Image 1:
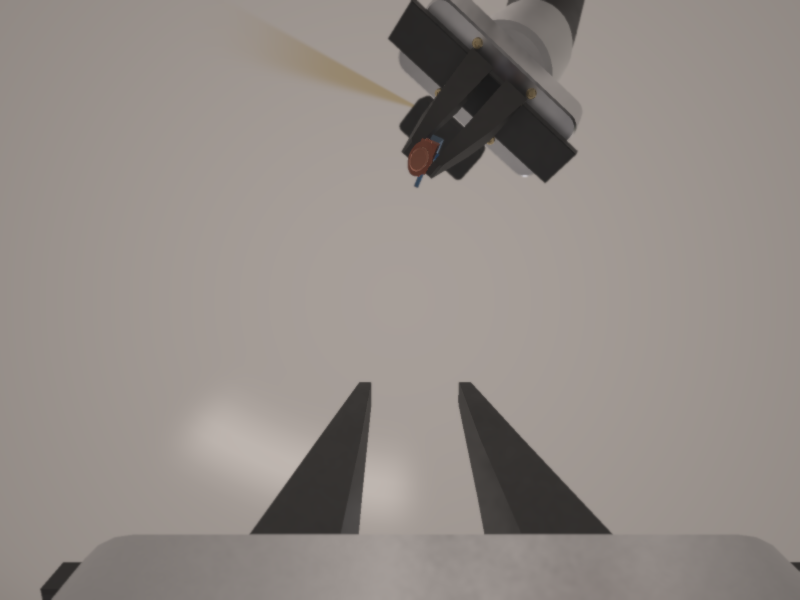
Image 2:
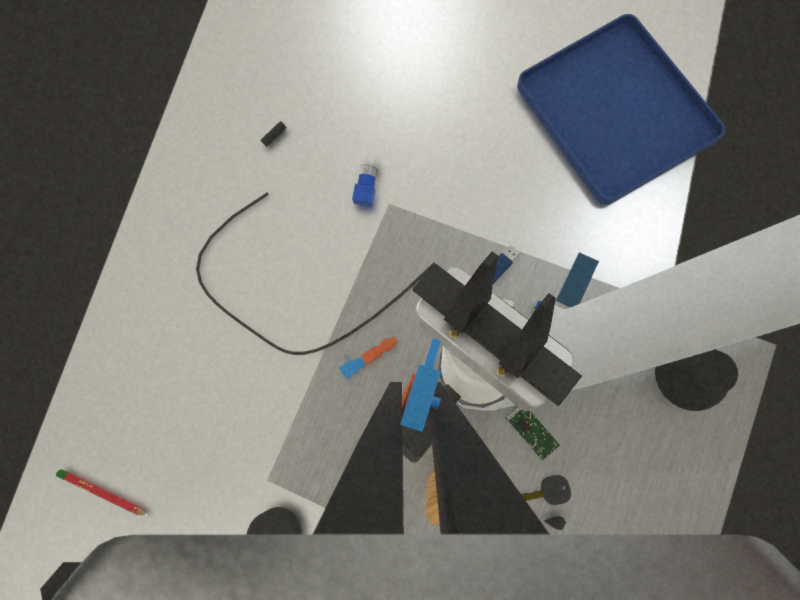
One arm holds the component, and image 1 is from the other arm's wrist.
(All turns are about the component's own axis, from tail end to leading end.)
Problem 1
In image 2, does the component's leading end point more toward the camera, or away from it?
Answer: away
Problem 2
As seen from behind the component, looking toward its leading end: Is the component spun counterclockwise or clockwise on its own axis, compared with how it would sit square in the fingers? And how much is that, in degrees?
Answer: clockwise, 18 degrees
